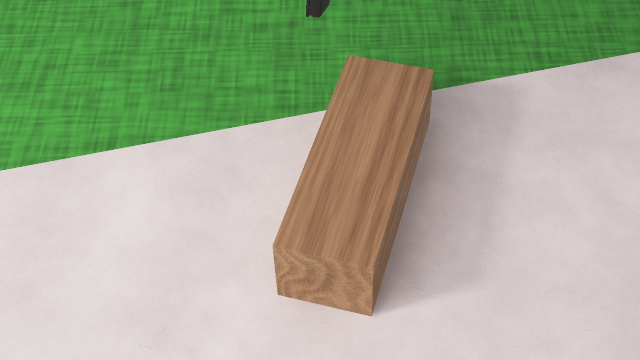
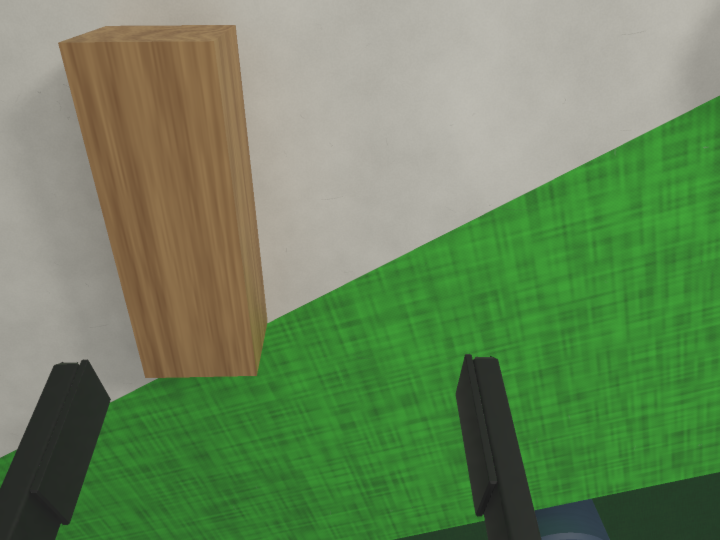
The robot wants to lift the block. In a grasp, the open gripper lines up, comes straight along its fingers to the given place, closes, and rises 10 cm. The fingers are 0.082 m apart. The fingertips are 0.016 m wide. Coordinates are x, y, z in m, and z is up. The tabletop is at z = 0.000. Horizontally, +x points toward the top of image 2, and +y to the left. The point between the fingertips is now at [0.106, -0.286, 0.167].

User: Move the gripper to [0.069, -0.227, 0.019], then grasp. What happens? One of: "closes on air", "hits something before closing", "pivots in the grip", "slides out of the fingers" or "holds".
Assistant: holds

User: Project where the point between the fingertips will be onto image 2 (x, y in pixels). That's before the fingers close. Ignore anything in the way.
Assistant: [193, 233]

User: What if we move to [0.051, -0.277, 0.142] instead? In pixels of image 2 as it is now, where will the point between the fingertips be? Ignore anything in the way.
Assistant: [273, 456]

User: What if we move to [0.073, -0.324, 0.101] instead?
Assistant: [408, 322]

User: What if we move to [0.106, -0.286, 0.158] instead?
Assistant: [285, 351]

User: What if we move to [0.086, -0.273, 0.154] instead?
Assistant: [241, 401]

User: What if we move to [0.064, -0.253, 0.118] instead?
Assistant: [208, 376]

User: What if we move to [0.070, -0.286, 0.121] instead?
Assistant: [302, 365]
